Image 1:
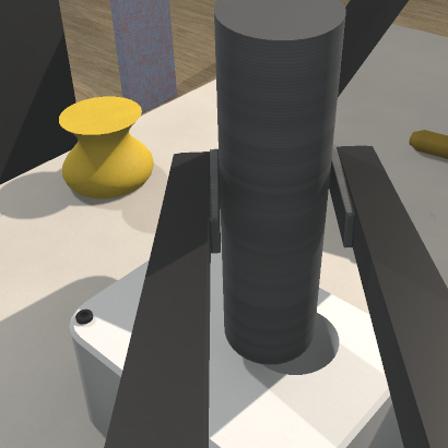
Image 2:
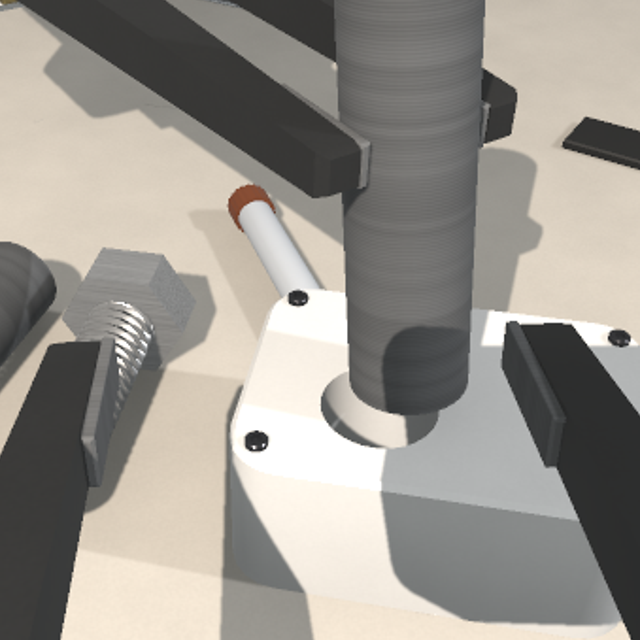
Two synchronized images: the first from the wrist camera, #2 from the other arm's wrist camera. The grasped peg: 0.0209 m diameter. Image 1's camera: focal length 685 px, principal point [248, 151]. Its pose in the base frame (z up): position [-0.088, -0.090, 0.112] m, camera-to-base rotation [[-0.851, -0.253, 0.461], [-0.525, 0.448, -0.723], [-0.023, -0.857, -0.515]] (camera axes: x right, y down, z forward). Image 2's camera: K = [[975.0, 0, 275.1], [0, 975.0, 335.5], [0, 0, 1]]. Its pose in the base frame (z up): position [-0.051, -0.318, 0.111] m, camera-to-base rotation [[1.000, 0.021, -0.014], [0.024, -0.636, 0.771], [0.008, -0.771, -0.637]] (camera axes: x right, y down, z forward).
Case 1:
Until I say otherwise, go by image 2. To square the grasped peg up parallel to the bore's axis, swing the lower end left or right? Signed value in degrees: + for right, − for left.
-5.6

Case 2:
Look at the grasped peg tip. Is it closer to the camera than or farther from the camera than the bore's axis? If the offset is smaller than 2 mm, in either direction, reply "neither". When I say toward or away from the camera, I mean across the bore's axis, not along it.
Farther

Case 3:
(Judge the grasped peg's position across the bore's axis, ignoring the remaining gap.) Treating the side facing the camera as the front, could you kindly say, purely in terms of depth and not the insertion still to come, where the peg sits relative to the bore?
Behind it

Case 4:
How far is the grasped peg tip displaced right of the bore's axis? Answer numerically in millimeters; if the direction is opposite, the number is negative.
+4.5

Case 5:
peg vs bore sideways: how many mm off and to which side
4.5 mm, right

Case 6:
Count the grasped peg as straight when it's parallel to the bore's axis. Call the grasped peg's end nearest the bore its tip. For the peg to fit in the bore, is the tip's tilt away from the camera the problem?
No

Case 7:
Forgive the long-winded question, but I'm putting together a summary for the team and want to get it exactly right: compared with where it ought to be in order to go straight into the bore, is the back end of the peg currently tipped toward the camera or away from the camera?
Away
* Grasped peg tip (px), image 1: [269, 325]
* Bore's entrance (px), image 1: [293, 339]
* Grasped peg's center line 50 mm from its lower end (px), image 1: [274, 156]
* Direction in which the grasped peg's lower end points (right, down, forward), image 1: [0.00, 0.79, 0.62]
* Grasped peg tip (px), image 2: [408, 378]
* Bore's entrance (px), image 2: [379, 405]
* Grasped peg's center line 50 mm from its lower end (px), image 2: [408, 109]
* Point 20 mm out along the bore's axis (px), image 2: [388, 317]
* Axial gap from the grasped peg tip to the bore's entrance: 4.2 mm
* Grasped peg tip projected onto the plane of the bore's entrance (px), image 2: [406, 395]
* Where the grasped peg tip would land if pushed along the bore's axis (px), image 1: [269, 338]
